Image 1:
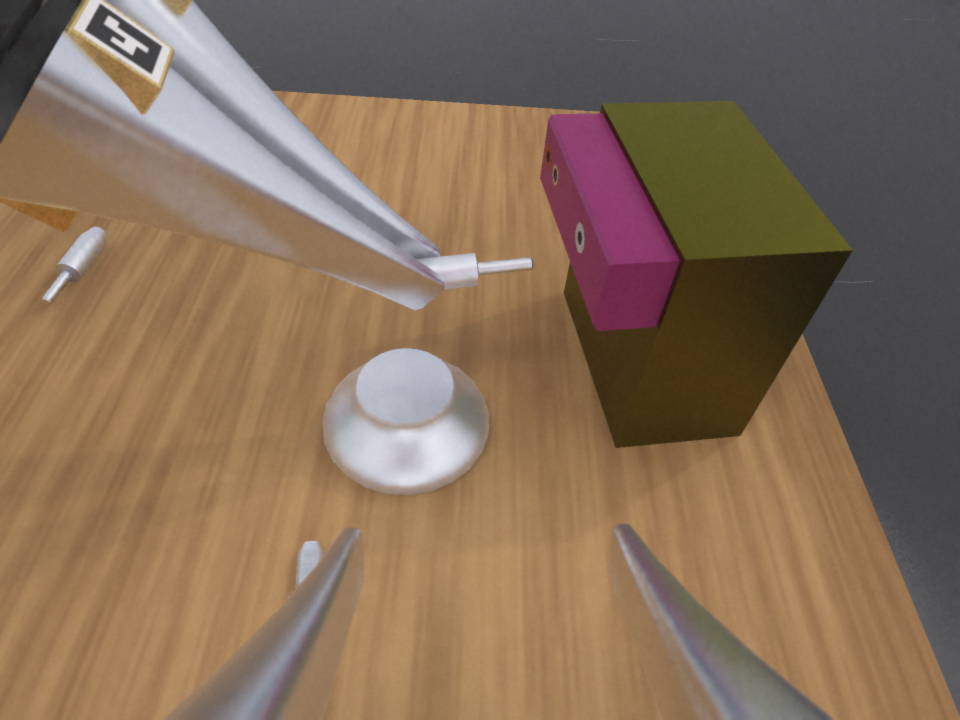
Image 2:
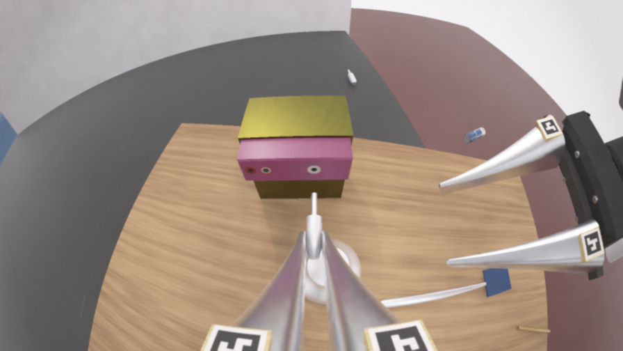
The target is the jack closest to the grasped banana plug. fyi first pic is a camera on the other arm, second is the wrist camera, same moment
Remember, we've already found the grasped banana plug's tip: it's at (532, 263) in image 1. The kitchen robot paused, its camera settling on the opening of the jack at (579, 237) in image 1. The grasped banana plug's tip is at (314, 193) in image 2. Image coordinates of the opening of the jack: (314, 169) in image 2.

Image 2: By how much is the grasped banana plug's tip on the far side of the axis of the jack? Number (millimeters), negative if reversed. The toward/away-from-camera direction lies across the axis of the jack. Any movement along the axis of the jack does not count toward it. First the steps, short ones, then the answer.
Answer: Image 2: leading end at (314, 193), jack at (314, 169)
Image 1: leading end at (532, 263), jack at (579, 237)
Let g be the gap along the axis, d the offset away from image 2's camera, and s the offset to the right in image 2
s ≈ -0.2 mm
In image 2 it looks 16.6 mm out along the axis: 0.8 g + 0.6 d = 16.6
In image 1 it looks 7.2 mm across the axis (down is positive): 0.79 d + 0.62 s = 7.2
Solving: g = 13.8 mm, d = 9.3 mm
=> 9.3
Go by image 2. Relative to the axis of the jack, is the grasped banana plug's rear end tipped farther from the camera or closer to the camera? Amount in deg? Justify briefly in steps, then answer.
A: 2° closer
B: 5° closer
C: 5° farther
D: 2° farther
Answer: If it were straight, the grasped banana plug would be seen about 59° from end-on
It's seen about 64° from end-on
Its rear end leans 64 - 59 = 5° farther from the camera, so its leading end points closer to the camera
=> C
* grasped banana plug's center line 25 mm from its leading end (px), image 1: (454, 271)
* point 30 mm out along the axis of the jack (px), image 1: (483, 242)
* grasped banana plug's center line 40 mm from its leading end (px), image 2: (313, 249)
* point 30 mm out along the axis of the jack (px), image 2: (314, 207)
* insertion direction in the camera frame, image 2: [-0.01, -0.82, 0.58]
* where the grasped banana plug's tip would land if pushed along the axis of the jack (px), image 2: (313, 177)
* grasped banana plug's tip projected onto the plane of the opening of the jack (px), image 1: (574, 261)
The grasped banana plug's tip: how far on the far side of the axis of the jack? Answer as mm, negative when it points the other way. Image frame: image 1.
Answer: 6.0
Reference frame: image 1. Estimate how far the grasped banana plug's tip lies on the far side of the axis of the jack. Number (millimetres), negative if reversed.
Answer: 6.0
